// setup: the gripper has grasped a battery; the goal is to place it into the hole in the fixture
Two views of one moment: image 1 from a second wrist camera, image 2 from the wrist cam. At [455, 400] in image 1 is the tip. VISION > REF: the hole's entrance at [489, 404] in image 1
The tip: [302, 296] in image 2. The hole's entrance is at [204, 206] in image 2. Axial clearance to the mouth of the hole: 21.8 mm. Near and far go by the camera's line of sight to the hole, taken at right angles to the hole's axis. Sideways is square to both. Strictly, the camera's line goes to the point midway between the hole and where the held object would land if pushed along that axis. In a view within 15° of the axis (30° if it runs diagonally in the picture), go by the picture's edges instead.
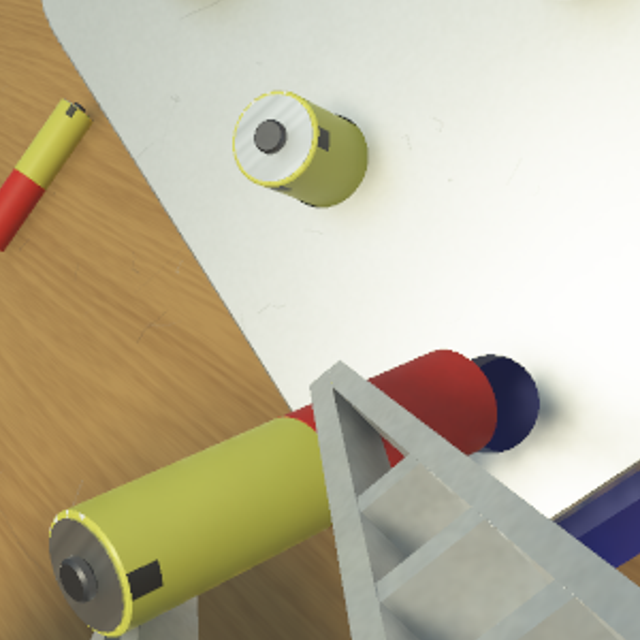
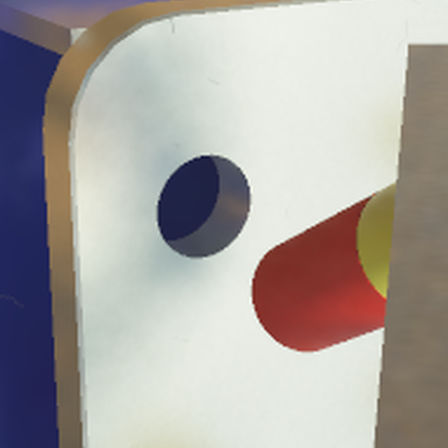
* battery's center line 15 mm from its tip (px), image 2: [379, 261]
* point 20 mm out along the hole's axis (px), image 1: [429, 400]
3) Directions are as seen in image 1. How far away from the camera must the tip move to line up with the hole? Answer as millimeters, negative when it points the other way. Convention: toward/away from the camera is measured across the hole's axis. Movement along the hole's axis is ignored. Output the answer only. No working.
3.2
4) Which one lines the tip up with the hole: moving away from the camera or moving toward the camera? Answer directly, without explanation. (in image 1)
away
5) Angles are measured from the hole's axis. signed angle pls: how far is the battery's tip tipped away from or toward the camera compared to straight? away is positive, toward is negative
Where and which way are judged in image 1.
-22°
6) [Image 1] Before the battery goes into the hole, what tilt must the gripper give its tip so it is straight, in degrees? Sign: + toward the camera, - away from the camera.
-22°
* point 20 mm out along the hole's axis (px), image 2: [308, 260]
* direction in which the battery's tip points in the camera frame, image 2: [-0.47, 0.26, 0.84]
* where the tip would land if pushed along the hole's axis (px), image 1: [518, 404]
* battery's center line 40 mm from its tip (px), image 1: [126, 556]
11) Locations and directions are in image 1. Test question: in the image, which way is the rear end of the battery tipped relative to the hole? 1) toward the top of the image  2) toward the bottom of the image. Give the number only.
2
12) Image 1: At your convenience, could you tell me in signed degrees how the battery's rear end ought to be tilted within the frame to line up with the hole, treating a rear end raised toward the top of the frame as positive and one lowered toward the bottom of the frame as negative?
+20°
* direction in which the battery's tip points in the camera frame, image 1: [0.76, -0.33, 0.57]
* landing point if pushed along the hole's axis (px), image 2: [189, 233]
